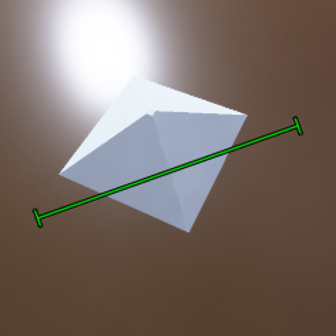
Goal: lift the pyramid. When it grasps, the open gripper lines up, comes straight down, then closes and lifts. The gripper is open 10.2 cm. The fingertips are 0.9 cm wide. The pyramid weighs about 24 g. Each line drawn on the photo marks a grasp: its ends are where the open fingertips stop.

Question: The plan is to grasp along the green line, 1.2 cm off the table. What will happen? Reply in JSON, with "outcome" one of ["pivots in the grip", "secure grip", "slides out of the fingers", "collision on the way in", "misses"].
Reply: {"outcome": "slides out of the fingers"}
